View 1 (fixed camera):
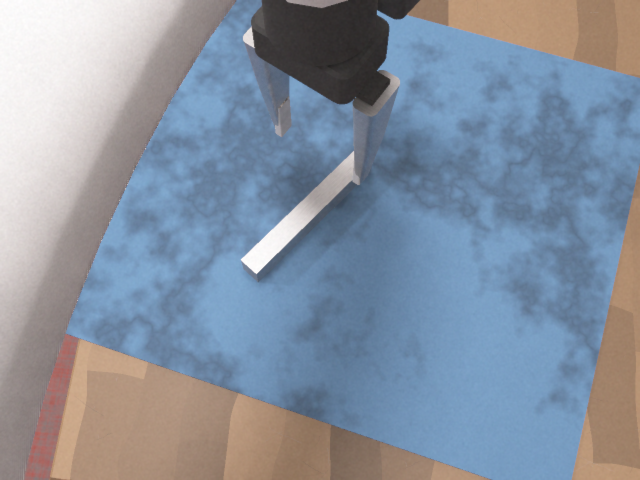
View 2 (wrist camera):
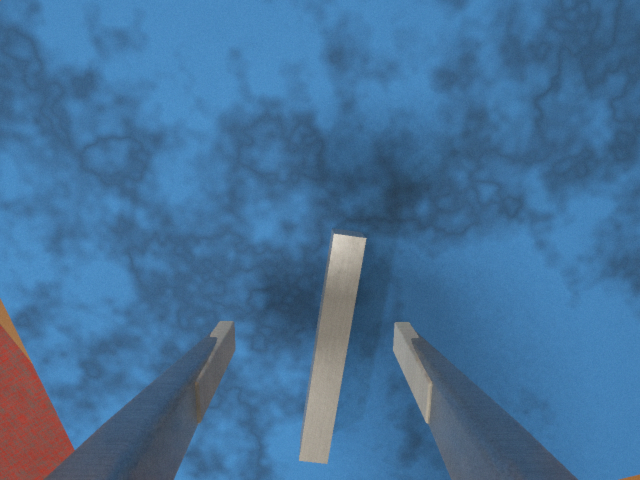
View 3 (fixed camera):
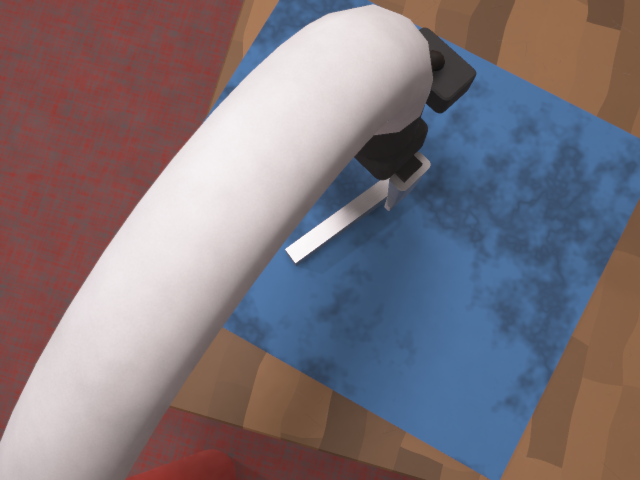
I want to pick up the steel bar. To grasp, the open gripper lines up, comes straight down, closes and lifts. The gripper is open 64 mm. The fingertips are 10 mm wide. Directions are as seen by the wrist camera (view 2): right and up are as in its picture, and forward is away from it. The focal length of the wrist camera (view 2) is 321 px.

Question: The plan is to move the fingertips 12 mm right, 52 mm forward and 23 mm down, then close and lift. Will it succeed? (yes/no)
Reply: yes

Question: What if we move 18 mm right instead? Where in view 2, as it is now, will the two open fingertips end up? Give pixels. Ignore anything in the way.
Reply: (279, 335) and (437, 336)

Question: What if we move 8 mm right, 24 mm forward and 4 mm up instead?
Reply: (265, 312) and (398, 312)
